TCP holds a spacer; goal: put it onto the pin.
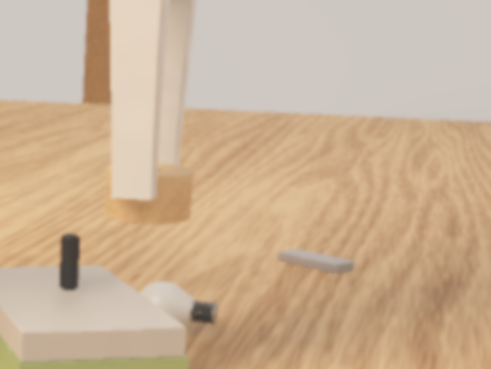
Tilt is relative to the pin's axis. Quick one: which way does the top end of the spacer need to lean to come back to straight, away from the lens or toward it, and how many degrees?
Away from the lens, 2.1°

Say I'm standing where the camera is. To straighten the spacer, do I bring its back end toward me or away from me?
Away

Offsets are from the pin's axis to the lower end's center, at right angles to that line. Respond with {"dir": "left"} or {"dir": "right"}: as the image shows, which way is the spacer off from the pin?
{"dir": "right"}

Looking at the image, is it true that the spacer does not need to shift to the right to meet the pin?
Yes
